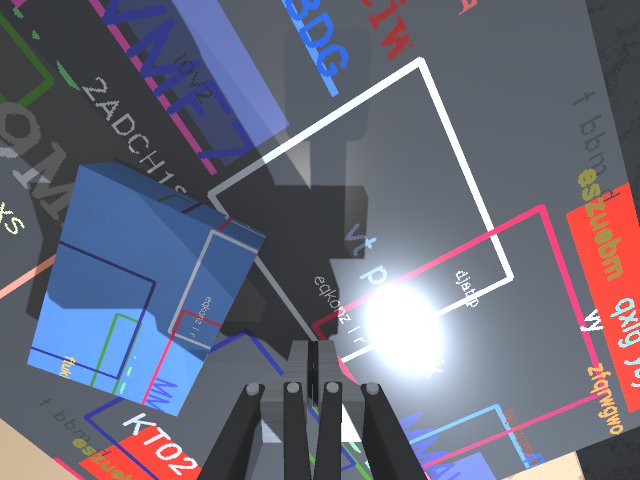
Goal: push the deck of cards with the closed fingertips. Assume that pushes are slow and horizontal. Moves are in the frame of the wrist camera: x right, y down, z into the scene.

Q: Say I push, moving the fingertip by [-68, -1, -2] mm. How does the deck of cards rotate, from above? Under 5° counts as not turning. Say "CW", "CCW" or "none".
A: CW

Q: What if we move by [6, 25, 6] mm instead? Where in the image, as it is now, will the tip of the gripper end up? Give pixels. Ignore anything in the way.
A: [325, 401]
